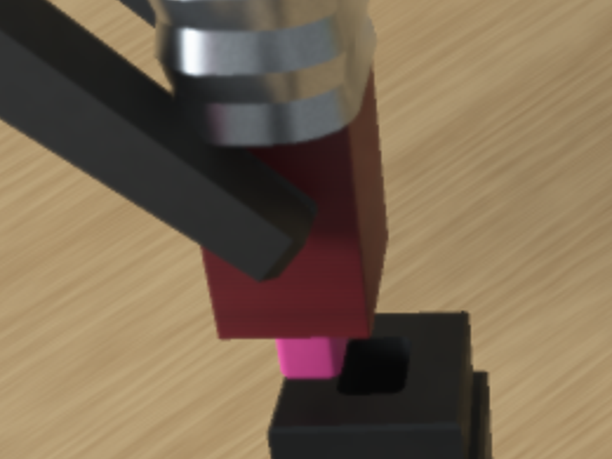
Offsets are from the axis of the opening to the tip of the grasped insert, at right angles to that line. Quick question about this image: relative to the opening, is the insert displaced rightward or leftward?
It's displaced leftward.

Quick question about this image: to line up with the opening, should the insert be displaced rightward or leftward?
It should be displaced rightward.

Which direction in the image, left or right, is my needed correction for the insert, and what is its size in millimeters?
Right, 5.0 mm

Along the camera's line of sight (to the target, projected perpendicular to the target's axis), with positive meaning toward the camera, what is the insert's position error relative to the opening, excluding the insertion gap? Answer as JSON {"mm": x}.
{"mm": 1.2}

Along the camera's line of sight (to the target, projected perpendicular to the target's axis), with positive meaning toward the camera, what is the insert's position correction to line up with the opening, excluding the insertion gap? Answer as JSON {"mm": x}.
{"mm": -1.2}

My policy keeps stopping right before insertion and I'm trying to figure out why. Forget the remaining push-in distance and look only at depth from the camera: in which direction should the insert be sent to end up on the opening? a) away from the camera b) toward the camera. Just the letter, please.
a

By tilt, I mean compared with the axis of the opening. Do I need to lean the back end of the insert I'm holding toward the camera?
No.

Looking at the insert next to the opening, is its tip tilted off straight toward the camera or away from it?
Its tip is tilted off away from the camera.
